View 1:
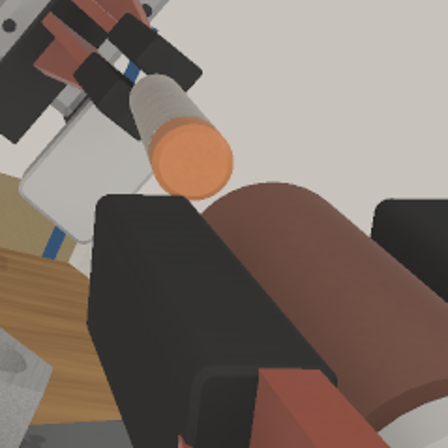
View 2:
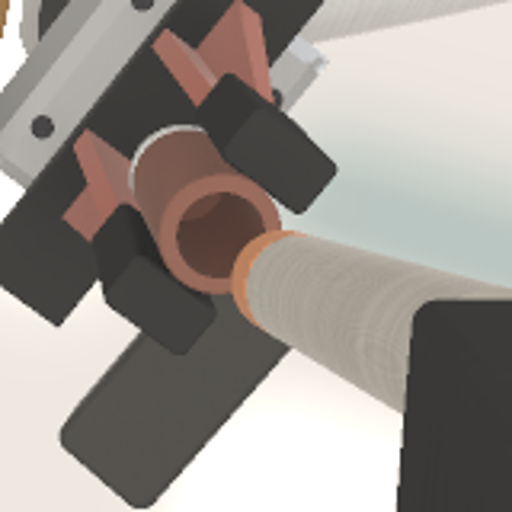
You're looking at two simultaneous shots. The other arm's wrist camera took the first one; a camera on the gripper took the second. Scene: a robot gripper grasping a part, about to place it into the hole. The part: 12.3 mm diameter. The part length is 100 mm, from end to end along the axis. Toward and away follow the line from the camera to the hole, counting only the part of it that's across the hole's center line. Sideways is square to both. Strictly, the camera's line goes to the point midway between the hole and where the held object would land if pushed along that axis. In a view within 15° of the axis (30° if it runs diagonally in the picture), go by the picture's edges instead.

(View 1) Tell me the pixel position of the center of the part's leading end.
[193, 164]

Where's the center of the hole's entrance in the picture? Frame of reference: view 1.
[263, 260]

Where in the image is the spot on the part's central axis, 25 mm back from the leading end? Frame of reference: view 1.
[176, 135]

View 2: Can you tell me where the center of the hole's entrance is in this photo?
[220, 235]

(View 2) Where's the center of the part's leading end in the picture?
[281, 280]

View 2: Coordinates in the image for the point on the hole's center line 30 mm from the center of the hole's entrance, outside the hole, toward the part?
[259, 294]

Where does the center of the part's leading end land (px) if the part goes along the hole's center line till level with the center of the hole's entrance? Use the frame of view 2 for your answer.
[222, 201]

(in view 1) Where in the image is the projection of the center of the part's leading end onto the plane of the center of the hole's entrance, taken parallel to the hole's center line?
[299, 287]

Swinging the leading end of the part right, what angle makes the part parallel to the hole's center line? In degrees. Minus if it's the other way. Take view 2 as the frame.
1

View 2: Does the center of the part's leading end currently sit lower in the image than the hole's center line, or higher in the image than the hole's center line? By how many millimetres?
5.2 mm higher

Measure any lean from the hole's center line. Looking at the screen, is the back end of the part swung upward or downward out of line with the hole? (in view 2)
upward

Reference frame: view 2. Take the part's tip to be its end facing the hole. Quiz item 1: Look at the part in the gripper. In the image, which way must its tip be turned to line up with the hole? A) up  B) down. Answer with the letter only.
A

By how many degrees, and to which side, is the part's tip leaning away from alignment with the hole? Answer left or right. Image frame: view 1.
3 degrees, left

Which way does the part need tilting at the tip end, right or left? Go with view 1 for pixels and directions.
Right
